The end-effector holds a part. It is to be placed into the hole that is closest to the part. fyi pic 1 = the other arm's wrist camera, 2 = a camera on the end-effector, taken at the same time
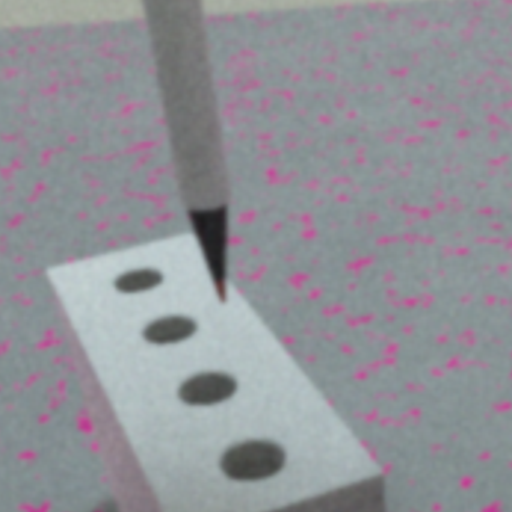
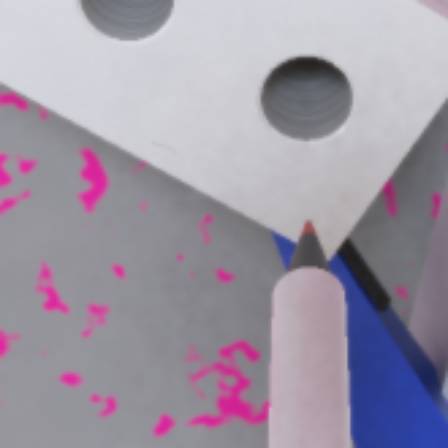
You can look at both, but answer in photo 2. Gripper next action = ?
It's lined up and straight, so slide it straight in.
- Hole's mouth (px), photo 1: (252, 458)
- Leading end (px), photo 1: (223, 302)
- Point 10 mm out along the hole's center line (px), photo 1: (244, 410)
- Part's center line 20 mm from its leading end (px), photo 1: (200, 170)
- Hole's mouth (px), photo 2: (307, 100)
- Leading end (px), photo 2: (308, 223)
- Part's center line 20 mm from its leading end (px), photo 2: (309, 320)
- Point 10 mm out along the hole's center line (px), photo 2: (307, 135)
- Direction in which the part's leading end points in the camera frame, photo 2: [0.00, -0.48, 0.88]
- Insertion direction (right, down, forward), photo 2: [0.00, -0.48, 0.88]
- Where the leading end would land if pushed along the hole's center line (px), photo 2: (307, 107)
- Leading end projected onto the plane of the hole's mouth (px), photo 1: (249, 461)
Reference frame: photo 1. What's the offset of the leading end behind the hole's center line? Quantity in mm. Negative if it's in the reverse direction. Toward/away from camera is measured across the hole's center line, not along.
-0.7
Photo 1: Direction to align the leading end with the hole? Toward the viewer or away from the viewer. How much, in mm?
Away, 0.7 mm
